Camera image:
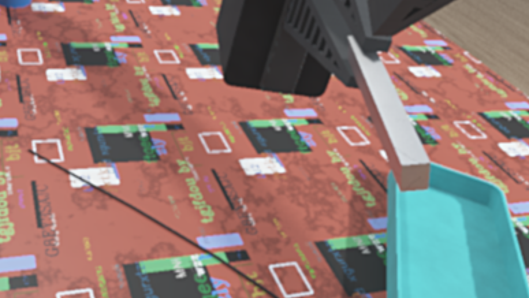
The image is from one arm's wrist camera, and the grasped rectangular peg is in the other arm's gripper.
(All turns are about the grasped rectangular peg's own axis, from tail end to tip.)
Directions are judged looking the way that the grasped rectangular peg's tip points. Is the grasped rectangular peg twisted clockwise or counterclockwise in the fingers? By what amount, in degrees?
Clockwise, 18°

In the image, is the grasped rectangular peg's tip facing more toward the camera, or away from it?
Toward

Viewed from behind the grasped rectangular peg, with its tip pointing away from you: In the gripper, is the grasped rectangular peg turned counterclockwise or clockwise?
Clockwise

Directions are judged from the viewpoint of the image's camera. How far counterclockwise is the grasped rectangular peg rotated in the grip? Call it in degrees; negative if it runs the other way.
18
